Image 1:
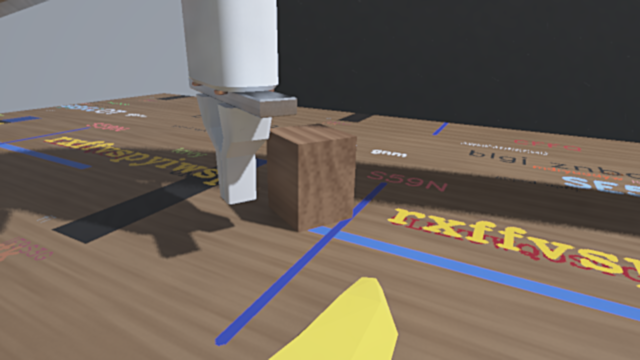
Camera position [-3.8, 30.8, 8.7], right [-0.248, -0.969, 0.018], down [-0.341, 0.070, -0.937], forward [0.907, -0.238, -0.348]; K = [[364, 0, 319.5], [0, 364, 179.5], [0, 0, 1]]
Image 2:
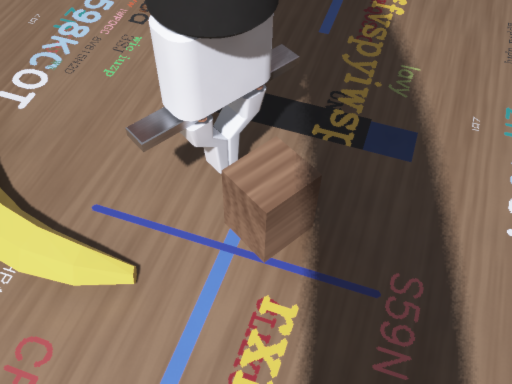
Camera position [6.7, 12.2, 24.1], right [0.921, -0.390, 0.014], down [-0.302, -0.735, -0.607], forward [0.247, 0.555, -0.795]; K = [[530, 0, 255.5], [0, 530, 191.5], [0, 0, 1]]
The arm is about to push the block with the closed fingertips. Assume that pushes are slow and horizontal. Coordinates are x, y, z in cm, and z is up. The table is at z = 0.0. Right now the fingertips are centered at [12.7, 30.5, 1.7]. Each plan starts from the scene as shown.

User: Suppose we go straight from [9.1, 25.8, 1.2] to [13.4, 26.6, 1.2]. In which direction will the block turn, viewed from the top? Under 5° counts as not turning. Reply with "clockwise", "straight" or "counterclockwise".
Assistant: straight

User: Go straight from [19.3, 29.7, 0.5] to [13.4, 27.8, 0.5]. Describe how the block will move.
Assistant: It slides, and turns counterclockwise by about 60° (seen from above).

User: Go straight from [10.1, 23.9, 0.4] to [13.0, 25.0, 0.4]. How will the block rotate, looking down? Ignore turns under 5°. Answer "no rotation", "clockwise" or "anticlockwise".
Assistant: anticlockwise

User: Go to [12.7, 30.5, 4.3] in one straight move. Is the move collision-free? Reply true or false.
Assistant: true

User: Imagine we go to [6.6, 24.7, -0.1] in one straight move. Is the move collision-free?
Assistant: No.

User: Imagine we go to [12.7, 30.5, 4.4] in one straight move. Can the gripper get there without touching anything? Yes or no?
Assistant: Yes

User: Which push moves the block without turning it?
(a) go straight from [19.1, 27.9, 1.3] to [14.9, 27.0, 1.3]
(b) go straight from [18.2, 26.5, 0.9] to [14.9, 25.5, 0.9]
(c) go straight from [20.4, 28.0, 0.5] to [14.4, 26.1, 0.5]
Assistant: (a)
